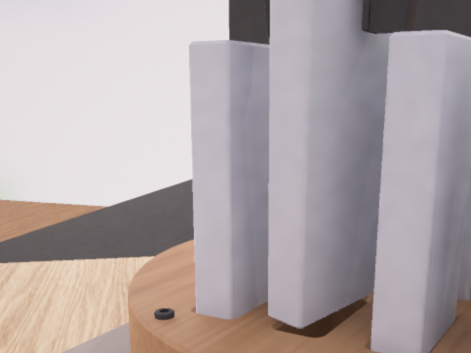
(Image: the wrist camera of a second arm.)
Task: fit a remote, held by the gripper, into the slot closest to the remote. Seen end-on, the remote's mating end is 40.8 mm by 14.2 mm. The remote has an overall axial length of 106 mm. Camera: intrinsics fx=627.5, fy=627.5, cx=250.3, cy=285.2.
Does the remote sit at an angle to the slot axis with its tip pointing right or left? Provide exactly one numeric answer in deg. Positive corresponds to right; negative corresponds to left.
0
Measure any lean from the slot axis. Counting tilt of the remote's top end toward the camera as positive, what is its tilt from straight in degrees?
5°
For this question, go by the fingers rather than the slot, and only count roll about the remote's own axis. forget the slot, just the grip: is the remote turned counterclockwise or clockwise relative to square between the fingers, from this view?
clockwise
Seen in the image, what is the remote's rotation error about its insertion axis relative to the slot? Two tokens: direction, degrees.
clockwise 14
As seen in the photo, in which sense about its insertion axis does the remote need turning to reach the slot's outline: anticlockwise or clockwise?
anticlockwise
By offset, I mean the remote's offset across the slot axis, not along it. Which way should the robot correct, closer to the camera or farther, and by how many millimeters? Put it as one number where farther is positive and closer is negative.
-2.3 mm
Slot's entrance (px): (324, 311)
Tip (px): (324, 303)
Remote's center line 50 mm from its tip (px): (331, 147)
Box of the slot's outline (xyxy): [272, 290, 369, 337]
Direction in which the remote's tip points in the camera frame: [0.00, 0.92, 0.39]
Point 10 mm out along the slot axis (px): (325, 281)
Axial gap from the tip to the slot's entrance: 1.9 mm
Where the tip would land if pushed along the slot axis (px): (324, 309)
